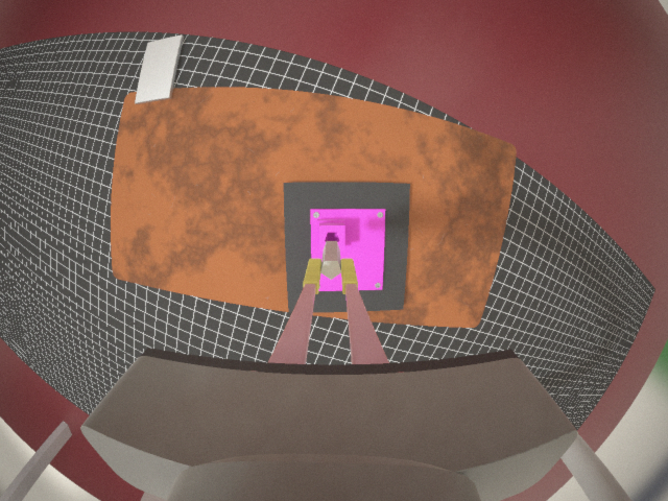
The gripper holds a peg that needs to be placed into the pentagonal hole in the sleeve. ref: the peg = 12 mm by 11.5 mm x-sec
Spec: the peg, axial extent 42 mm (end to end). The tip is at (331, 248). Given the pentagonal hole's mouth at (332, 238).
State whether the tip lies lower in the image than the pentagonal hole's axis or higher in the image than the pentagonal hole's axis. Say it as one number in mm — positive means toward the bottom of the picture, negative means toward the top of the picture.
-1
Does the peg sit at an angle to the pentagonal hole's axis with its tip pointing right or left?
Right
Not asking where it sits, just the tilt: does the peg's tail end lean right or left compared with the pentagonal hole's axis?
Left
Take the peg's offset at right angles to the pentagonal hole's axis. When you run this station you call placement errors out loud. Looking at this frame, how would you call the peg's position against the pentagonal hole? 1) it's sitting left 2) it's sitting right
1
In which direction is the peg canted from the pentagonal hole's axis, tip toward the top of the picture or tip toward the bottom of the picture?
Up
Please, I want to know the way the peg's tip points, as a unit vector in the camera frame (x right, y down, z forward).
[0.00, -0.29, 0.96]
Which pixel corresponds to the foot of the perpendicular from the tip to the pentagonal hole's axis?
(334, 249)
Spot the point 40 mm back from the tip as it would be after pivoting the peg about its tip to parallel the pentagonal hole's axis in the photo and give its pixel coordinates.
(334, 262)
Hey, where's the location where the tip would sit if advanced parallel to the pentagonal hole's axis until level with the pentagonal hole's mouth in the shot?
(329, 237)
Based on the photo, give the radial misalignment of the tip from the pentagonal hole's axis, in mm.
2 mm
